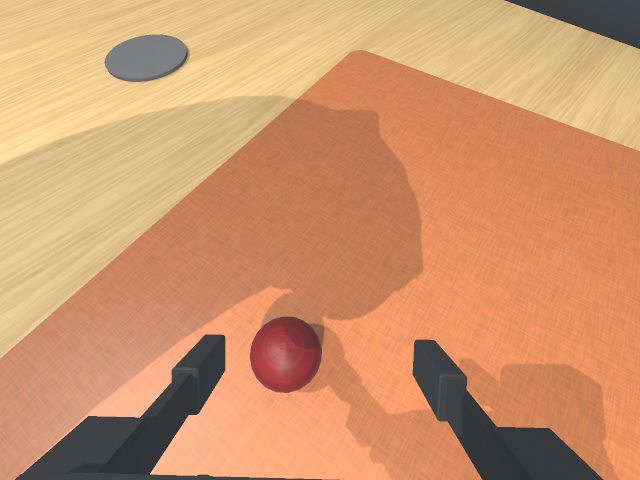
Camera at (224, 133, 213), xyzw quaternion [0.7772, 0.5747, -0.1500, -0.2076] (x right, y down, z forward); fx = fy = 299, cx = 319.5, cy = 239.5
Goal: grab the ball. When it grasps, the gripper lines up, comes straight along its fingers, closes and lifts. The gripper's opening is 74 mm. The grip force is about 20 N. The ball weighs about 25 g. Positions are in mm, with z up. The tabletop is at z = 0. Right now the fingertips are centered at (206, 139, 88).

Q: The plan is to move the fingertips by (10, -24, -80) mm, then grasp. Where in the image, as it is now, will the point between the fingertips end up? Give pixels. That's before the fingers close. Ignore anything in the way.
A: (284, 406)

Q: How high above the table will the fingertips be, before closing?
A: 8 mm

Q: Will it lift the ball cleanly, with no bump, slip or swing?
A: No
